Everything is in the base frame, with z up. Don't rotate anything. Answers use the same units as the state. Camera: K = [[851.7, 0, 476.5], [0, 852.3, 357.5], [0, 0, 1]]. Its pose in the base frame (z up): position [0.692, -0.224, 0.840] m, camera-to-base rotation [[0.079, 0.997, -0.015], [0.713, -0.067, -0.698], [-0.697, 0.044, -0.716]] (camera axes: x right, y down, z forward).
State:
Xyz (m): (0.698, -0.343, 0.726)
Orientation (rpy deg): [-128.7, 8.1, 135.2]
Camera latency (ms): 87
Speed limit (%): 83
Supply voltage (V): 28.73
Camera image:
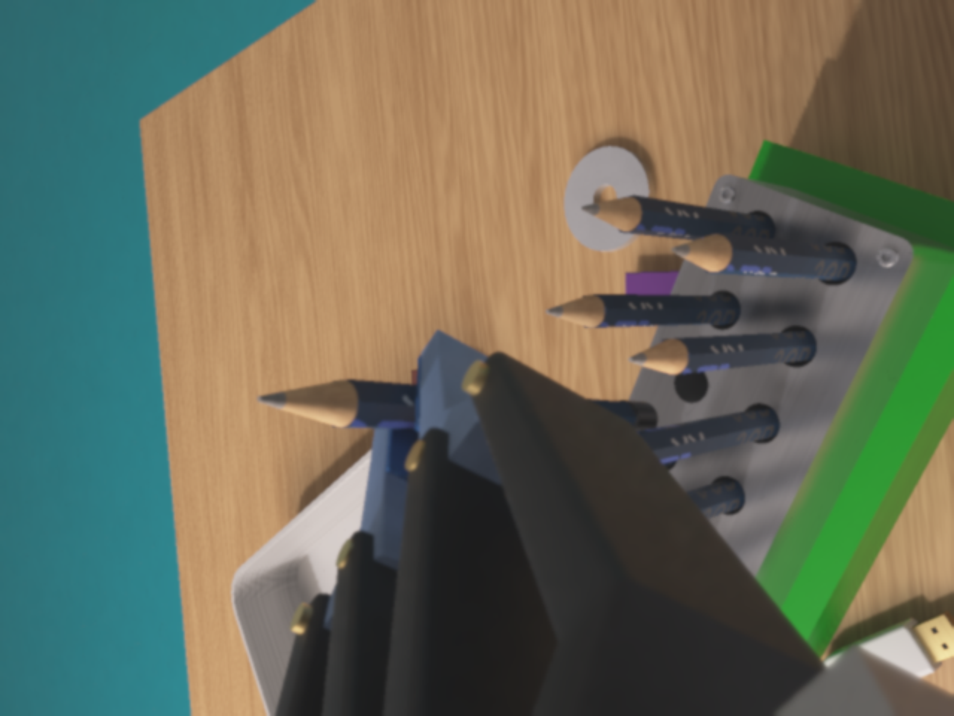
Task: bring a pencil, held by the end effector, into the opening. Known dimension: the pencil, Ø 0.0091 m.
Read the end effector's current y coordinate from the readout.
-0.343

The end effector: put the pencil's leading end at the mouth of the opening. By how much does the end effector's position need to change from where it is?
(-0.007, -0.010, -0.042)
